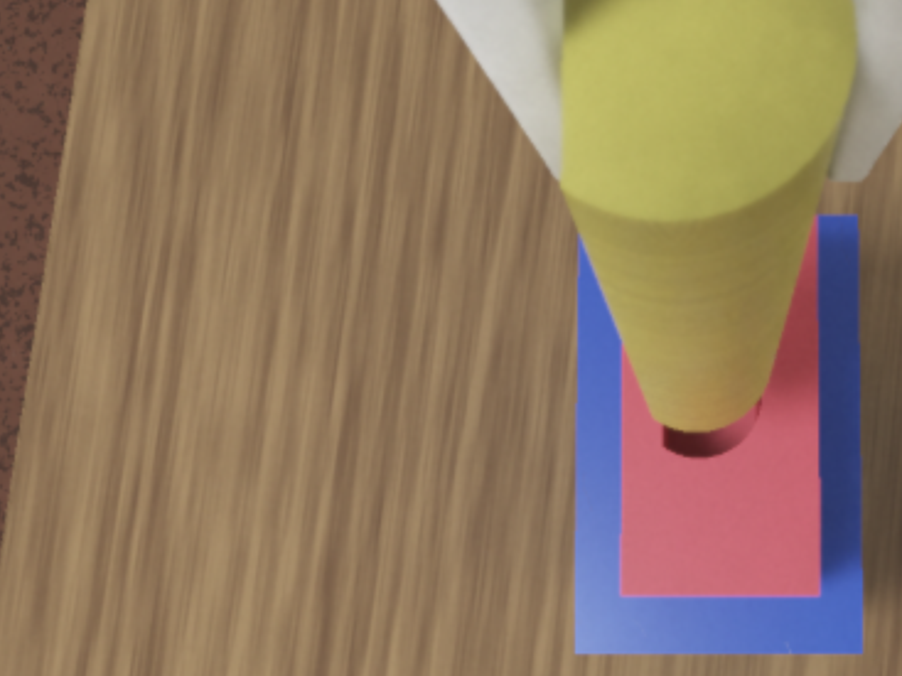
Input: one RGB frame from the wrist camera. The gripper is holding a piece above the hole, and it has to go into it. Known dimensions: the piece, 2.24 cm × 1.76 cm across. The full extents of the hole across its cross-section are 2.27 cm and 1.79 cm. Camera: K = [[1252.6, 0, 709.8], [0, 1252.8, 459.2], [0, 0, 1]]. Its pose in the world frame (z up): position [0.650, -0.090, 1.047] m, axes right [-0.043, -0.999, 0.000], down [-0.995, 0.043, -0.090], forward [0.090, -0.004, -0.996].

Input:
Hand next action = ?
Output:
It's lined up and straight, so push it straight in.

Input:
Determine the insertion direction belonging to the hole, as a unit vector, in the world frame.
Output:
[0.00, 0.00, -1.00]

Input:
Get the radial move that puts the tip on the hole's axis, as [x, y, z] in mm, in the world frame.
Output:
[0.1, 0.0, 0.0]

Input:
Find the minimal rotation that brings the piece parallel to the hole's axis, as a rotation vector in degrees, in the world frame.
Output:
[0, 0, 0]

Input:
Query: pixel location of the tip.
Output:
(696, 356)

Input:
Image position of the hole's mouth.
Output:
(699, 396)

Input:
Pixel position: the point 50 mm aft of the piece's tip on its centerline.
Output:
(689, 276)

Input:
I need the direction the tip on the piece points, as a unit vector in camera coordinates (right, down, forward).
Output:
[0.00, 0.09, 1.00]

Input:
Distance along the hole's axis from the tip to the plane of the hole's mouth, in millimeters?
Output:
Hard to tell from nearly end-on: probably 24 to 48 mm. A side view would settle it.

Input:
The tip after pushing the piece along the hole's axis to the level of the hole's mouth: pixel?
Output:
(699, 396)
